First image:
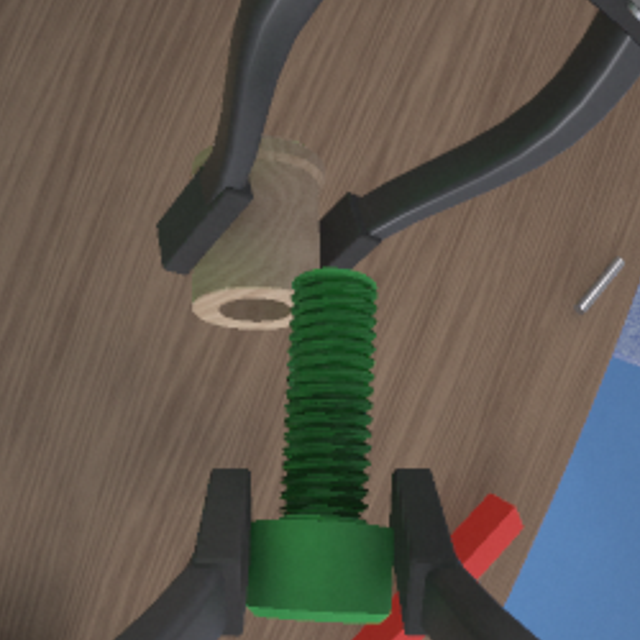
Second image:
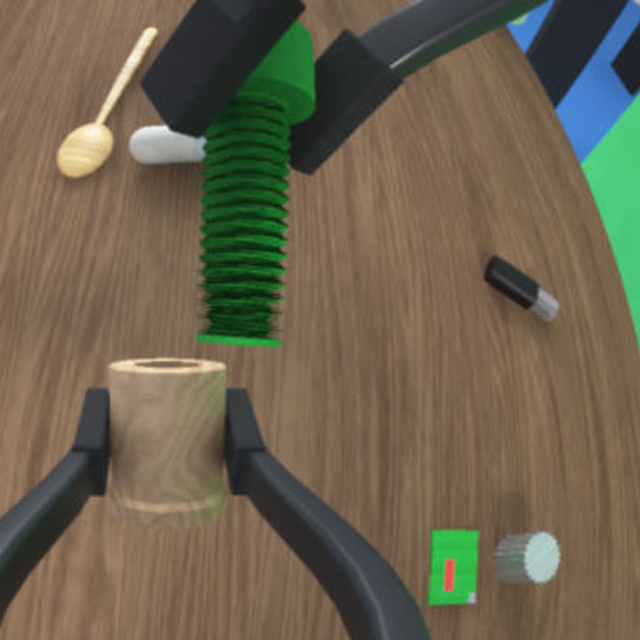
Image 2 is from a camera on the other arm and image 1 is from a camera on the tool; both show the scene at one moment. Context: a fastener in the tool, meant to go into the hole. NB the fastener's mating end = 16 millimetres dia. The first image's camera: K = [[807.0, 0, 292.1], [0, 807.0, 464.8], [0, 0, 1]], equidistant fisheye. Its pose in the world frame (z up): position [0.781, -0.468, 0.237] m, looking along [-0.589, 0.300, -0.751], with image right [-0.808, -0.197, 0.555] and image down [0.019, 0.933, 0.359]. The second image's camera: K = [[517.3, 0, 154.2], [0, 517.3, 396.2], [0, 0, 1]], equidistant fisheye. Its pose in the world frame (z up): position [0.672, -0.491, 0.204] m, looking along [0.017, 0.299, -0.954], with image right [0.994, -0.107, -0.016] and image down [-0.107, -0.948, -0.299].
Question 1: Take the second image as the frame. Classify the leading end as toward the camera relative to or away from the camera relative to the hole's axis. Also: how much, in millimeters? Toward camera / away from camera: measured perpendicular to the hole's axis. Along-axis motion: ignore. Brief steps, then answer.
The second image: leading end at (238,343), hole at (167,364)
The first image: leading end at (335,283), hole at (255,310)
Let g be the gap along the axis, d the offset away from the second image's camera, and s the offset to the right in the second image
s ≈ 14.6 mm
In the second image it looks 3.7 mm out along the axis: 0.99 g + 0.11 d - 0.01 s = 3.7
In the first image it looks 14.4 mm across the axis (right is positive): -0.64 d - 0.77 s = 14.4
Solving: g = 8.3 mm, d = -40.1 mm
=> toward, 40.1 mm
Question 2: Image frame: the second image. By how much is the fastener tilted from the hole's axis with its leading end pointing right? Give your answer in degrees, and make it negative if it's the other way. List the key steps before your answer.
Leading end at (238,343)
30 mm back along its center line: (245,176)
If it were straight, that would be at (238,175)
The difference has a component of 8.1 px right
At about 5.63 px/mm, that's 8.1 / 5.63 = 1.4 mm
Its back end leans asin(1.4 / 30) = 3° that way, so its leading end points left
=> -3
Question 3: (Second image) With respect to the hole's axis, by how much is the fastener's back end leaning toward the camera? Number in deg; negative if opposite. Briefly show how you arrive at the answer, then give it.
If it were straight, the fastener would be seen about 86° from end-on
It's seen about 88° from end-on
Its back end leans 88 - 86 = 2° away from the camera, so its leading end points toward the camera
=> -2
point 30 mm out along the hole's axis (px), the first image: (253,437)
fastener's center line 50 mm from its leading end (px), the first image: (321,560)
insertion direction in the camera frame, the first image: [0.00, -0.99, 0.14]
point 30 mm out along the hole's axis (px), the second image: (167,246)
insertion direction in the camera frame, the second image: [0.00, 0.99, 0.17]
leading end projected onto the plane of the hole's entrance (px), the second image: (237,390)
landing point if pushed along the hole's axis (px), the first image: (334,242)
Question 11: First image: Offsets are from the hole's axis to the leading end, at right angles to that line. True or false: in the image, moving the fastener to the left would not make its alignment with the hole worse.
True
